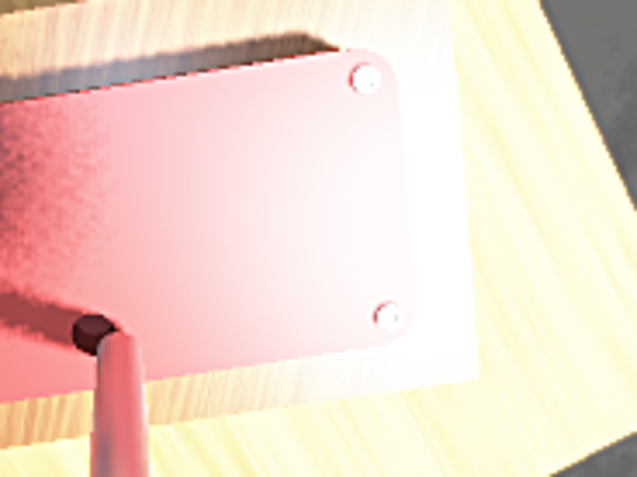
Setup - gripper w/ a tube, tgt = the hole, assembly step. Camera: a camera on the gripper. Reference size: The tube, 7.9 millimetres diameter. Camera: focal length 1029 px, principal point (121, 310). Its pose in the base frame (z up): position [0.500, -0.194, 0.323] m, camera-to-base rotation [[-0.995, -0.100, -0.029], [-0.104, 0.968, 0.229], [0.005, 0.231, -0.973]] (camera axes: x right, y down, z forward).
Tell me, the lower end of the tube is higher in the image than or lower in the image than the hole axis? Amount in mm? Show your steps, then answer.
Leading end at (119, 353), hole at (93, 334)
Gap along the axis ≈ 7.5 mm
Pushed straight in, it lands at (119, 342)
Its miss has a component of 8.3 px toward the bottom of the picture
Scale that way ≈ 5.29 px/mm
Offset = 8.3 / 5.29 = 1.6 mm
Answer: Lower, 1.6 mm
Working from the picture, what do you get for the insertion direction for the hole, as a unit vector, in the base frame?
[0.00, 0.00, -1.00]
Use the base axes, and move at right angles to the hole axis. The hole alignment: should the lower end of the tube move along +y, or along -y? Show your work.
Move right ≈ -4.6 mm, along [-0.99, -0.10, 0.00]
Move toward the bottom of the picture ≈ -1.6 mm, along [-0.10, 0.99, 0.00]
y: -4.6 × -0.1 + -1.6 × 0.99 = -1.1 mm
Answer: -y
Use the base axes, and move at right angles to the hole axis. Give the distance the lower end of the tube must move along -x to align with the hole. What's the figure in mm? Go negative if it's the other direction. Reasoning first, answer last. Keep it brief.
Move right ≈ -4.6 mm, along [-0.99, -0.10, 0.00]
Move toward the bottom of the picture ≈ -1.6 mm, along [-0.10, 0.99, 0.00]
x: -4.6 × -0.99 + -1.6 × -0.1 = 4.7 mm
Answer: -4.7
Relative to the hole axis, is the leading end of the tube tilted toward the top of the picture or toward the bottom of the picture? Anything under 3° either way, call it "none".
none
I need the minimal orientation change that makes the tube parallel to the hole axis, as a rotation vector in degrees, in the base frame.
[0, 0, 0]
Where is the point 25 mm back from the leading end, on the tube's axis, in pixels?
(119, 397)
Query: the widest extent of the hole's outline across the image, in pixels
44 px
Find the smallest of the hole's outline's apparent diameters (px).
43 px
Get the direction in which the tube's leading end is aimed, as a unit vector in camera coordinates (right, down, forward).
[0.00, -0.23, 0.97]
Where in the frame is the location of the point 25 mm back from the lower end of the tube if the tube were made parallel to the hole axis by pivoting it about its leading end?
(119, 398)
